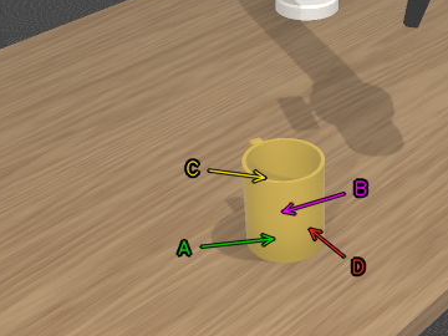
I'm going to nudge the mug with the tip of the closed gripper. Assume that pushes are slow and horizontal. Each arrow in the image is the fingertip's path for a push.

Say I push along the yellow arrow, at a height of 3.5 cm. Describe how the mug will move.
It slides, and turns clockwise by about 25° (seen from above).
